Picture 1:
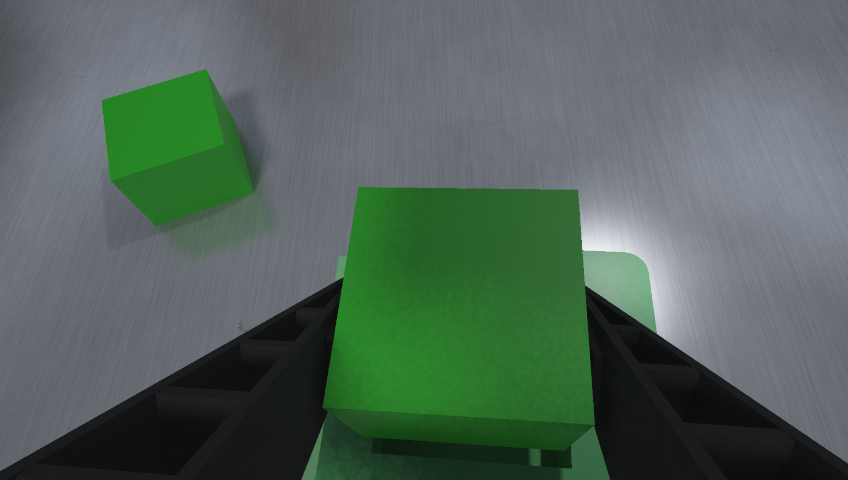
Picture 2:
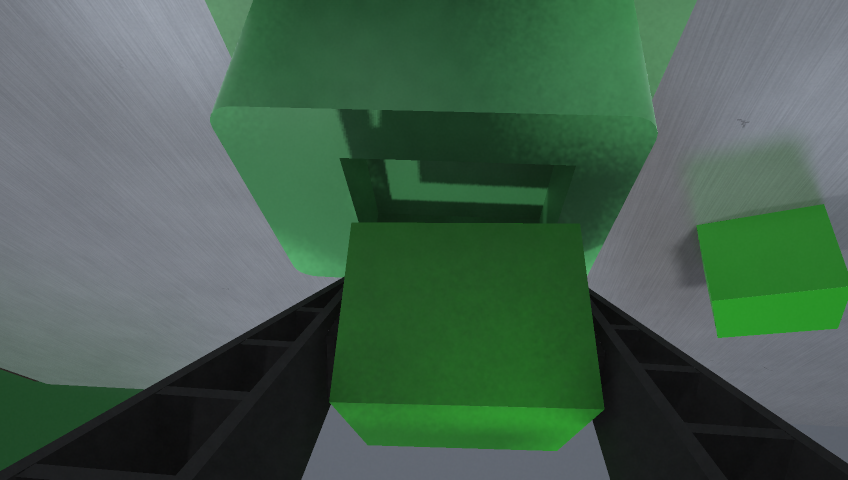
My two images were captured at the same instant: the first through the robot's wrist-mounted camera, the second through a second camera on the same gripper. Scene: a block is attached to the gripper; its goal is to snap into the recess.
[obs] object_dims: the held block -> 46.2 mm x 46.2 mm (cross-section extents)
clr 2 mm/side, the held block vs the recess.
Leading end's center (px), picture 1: [465, 345]
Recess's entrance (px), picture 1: [473, 361]
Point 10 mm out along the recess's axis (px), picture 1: [474, 351]
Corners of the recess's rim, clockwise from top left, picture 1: [392, 273], [562, 282], [571, 468], [371, 452]
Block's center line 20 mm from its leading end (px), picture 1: [463, 318]
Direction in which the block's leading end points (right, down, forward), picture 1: [0.09, 0.47, 0.88]
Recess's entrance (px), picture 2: [455, 223]
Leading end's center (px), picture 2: [462, 273]
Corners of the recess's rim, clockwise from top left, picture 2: [339, 157], [576, 165], [541, 272], [371, 263]
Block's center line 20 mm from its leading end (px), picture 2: [462, 354]
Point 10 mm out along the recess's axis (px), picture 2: [453, 258]
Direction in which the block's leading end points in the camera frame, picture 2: [0.04, -0.87, 0.50]
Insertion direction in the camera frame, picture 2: [0.08, -0.87, 0.49]
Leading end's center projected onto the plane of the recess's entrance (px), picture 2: [464, 224]
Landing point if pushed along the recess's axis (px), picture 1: [464, 360]
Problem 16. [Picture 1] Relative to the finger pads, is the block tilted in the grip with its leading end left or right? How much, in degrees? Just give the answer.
2 degrees right
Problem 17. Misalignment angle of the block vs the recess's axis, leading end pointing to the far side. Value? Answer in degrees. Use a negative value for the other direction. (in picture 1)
0
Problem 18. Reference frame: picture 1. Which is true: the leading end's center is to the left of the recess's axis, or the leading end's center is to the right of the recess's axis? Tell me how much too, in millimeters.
2.4 mm left
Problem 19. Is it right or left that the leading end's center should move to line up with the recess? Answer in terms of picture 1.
Right
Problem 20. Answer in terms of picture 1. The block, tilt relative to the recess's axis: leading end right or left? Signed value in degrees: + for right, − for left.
2
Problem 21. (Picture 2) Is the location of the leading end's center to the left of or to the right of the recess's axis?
Right
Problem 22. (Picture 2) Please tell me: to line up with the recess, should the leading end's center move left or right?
Left
